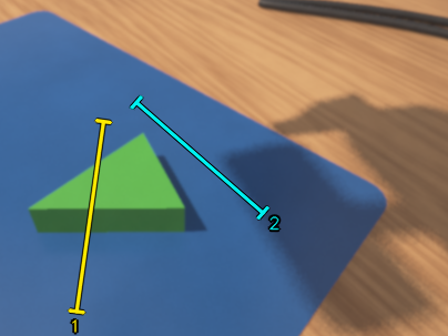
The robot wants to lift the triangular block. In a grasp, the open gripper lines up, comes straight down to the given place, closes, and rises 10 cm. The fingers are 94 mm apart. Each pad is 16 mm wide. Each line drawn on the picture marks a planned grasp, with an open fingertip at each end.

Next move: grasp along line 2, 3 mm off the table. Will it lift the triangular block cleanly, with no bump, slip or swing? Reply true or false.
false
